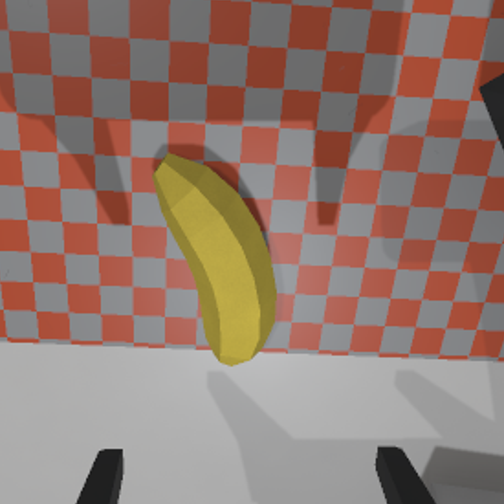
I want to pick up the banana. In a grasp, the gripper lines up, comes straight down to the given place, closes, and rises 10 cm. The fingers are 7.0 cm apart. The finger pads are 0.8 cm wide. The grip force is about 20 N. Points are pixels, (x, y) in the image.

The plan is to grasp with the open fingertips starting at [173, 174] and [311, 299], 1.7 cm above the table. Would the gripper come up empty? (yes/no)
yes
